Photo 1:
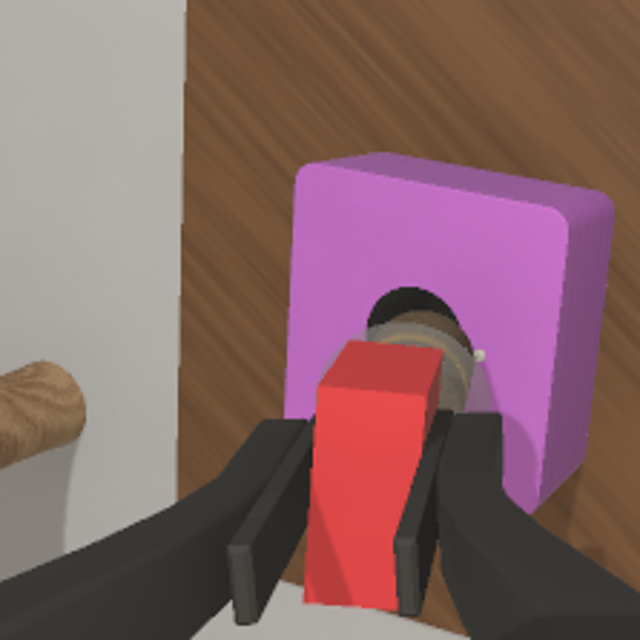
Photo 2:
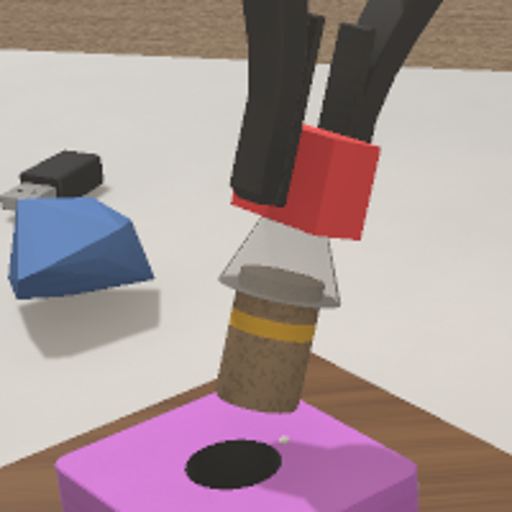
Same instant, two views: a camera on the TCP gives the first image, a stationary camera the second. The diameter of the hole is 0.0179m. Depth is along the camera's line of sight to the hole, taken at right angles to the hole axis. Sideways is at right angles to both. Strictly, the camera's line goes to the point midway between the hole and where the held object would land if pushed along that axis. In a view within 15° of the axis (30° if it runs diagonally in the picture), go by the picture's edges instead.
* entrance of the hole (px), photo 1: x=414, y=340
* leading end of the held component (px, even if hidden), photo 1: x=423, y=359
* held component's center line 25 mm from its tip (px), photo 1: x=399, y=415
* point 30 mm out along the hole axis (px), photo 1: x=305, y=394
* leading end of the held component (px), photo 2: x=256, y=401
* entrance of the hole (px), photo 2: x=233, y=464
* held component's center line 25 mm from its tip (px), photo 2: x=284, y=271
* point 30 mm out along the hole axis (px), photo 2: x=218, y=318
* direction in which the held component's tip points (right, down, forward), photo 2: [-0.23, 0.96, 0.17]
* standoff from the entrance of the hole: 10.1 mm
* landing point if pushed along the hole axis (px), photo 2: x=260, y=448
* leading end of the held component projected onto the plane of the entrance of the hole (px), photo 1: x=453, y=342
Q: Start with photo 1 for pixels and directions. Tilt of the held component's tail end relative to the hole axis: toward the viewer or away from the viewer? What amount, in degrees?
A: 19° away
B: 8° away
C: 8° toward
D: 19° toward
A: D
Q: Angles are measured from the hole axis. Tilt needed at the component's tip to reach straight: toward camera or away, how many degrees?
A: Toward, 19°
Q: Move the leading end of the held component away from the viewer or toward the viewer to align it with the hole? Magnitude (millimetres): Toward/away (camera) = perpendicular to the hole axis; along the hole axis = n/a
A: 6.3 mm away
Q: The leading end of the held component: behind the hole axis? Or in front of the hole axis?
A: in front
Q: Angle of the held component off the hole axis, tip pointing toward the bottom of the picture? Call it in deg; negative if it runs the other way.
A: -11
